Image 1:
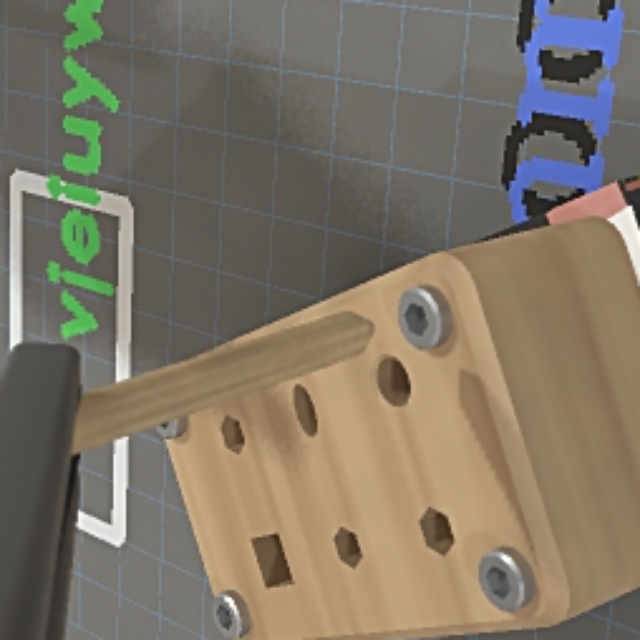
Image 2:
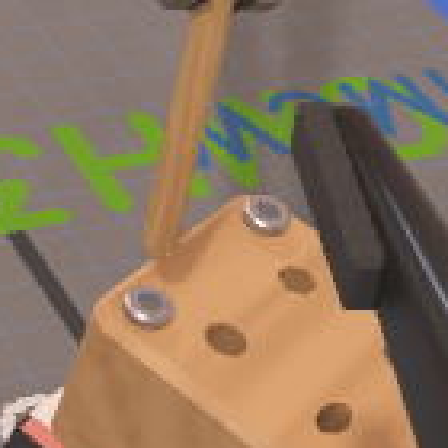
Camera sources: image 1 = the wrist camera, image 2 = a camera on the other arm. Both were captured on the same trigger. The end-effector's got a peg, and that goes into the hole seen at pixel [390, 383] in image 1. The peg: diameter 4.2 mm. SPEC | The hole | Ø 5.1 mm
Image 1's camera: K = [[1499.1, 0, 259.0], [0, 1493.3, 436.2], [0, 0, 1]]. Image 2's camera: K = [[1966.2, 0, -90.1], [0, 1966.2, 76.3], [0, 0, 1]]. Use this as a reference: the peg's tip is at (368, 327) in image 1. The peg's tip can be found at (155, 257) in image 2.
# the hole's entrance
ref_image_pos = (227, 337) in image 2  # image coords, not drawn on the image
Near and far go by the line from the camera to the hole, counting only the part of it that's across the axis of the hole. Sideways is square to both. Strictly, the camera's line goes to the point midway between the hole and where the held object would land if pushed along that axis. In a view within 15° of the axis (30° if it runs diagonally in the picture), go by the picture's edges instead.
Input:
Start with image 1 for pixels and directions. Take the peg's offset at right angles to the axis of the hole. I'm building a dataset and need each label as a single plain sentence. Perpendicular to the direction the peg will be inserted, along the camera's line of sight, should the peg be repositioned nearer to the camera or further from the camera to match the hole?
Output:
It should be repositioned further from the camera.

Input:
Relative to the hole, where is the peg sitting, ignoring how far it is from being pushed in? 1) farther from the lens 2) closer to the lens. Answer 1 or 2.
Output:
2

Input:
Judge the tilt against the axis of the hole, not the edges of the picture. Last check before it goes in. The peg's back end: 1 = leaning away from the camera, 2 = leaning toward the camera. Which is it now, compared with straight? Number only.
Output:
2

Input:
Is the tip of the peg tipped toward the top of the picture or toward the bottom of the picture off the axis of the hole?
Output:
up
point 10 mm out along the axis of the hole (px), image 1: (311, 406)
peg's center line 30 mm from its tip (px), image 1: (115, 411)
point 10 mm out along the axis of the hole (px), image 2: (253, 279)
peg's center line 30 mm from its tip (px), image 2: (206, 36)
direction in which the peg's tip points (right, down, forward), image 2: [-0.12, 0.84, 0.53]
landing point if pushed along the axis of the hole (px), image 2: (136, 306)
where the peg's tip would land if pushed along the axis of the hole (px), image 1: (438, 309)
